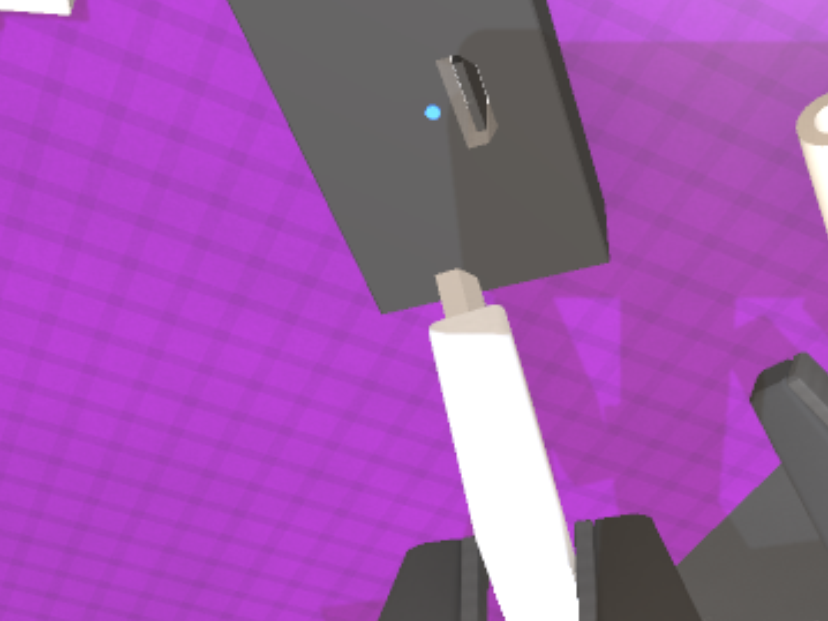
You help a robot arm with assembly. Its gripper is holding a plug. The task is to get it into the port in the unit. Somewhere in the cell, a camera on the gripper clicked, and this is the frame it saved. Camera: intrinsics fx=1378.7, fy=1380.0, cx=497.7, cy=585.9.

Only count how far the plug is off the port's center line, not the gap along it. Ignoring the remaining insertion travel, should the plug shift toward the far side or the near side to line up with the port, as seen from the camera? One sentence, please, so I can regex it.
It should shift toward the far side.

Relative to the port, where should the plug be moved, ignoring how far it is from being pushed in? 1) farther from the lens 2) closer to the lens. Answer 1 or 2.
1

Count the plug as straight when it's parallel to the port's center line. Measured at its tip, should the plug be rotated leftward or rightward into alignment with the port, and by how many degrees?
Rightward, 10°

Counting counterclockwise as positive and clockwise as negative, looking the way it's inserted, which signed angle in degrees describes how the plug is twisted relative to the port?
-4°

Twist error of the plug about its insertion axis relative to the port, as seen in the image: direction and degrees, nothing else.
clockwise 4°

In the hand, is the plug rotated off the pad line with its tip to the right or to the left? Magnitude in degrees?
10° left
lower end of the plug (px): [467, 311]
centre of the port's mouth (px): [469, 101]
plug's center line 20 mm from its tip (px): [499, 434]

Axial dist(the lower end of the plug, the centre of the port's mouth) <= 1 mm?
no
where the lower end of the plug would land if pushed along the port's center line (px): [468, 96]
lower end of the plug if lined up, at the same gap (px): [469, 315]
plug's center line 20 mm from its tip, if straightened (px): [467, 438]
